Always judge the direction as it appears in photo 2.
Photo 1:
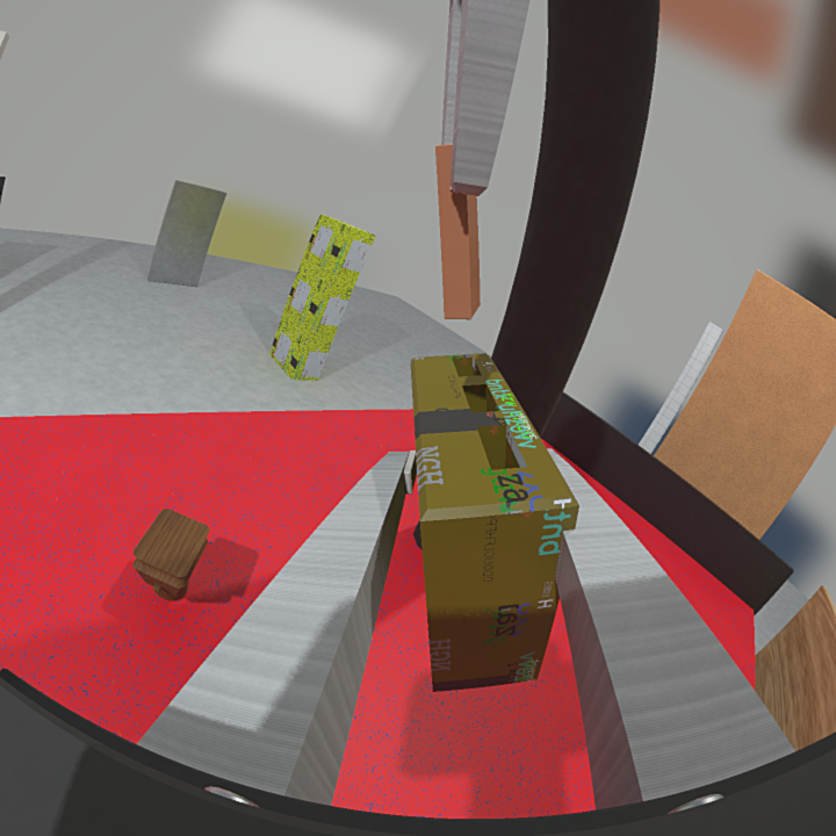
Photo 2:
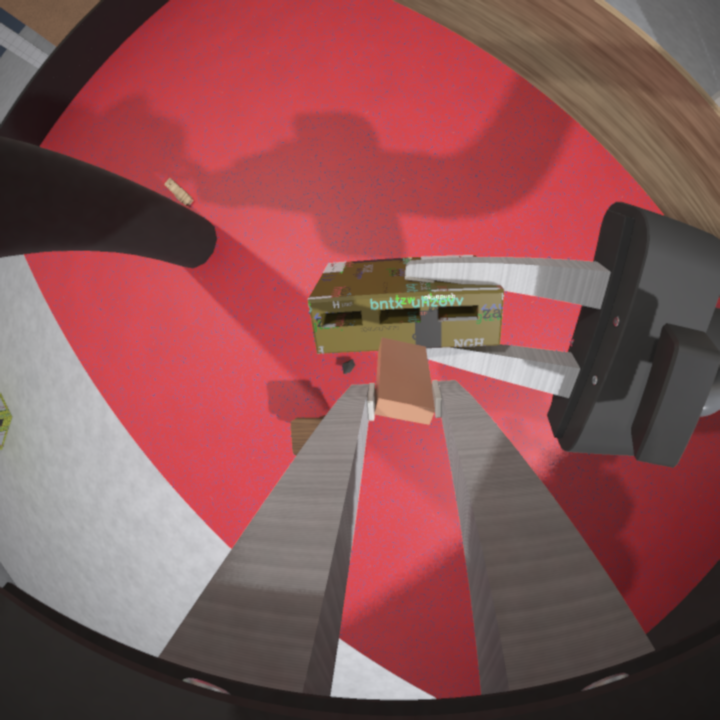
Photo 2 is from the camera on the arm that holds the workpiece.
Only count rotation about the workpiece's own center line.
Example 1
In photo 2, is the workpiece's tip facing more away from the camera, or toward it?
away
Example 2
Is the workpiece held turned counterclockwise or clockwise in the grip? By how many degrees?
17 degrees clockwise
